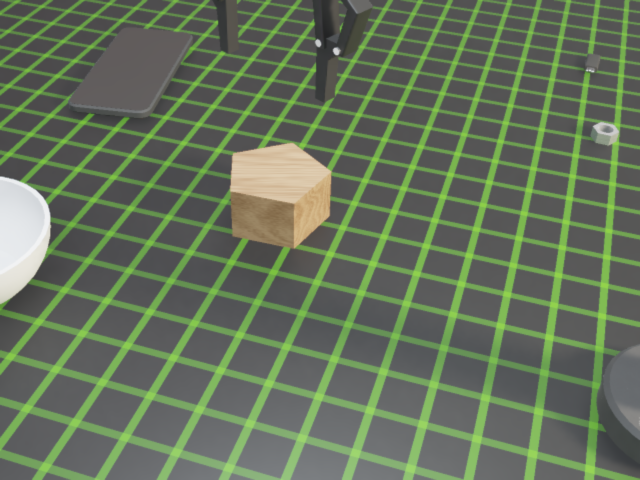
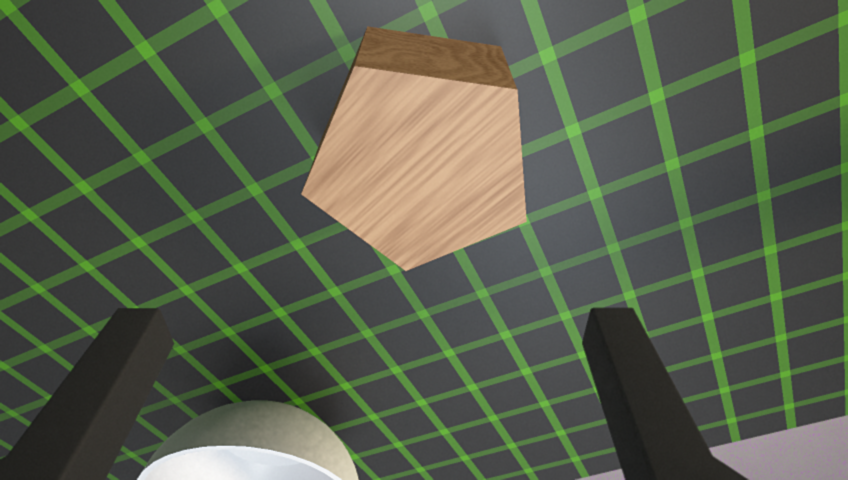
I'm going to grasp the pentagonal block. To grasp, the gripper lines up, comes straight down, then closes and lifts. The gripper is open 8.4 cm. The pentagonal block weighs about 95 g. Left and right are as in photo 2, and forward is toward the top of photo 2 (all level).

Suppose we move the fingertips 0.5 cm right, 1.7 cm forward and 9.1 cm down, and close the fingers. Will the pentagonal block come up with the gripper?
Yes
